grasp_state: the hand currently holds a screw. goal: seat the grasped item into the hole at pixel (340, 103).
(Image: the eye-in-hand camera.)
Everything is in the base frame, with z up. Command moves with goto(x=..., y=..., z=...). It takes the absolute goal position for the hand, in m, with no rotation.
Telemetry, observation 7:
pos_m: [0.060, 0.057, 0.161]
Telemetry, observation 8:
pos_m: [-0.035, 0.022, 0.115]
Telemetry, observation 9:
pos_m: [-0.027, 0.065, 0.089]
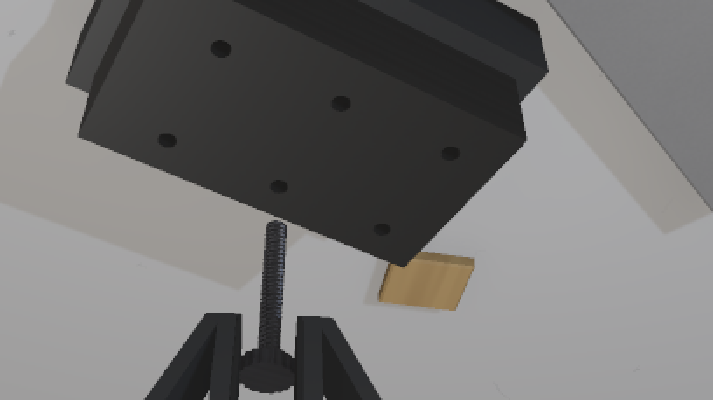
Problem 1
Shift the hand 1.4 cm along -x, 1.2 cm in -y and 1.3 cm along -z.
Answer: goto(x=-0.041, y=0.053, z=0.076)
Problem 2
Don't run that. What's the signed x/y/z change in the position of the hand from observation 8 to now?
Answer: [0.008, 0.043, -0.026]
